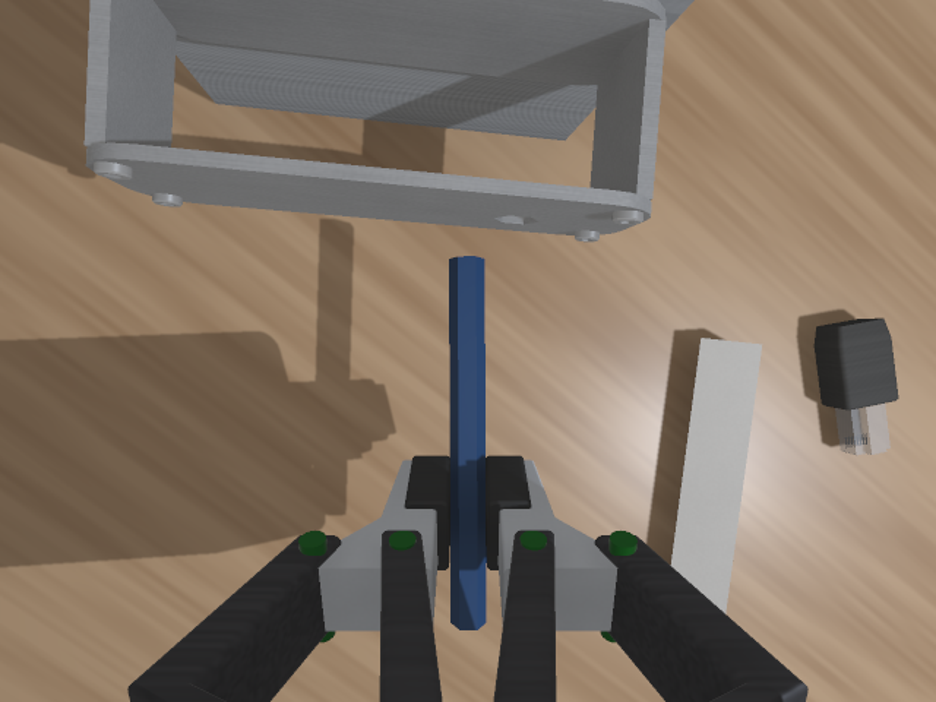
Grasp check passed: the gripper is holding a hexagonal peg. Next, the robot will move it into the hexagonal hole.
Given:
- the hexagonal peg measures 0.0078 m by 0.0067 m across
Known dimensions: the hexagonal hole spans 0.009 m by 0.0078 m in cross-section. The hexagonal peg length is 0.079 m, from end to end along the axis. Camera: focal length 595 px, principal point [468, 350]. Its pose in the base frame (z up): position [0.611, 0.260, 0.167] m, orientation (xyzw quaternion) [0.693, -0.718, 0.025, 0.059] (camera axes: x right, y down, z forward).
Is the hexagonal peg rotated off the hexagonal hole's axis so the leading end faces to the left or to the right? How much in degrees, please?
Left, 4°

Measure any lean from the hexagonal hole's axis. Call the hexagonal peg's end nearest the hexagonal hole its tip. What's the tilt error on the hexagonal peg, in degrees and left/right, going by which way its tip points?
4° left

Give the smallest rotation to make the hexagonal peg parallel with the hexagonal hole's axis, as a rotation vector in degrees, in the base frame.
[0, -3, -4]

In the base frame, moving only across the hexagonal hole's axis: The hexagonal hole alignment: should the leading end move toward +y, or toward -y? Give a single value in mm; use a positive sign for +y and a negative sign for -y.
-8.2
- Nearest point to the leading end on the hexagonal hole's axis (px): [514, 255]
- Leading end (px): [466, 258]

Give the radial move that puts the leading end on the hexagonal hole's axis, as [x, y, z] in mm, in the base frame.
[-0.8, -8.2, 11.2]
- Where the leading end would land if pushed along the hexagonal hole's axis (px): [468, 225]

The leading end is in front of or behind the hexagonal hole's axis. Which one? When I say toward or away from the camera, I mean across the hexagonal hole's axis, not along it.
Behind

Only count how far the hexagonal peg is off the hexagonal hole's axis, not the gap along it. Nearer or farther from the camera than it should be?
farther
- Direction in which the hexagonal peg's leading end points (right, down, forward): [-0.01, -1.00, 0.00]
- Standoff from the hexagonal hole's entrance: 7.1 mm
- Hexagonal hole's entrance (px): [516, 220]
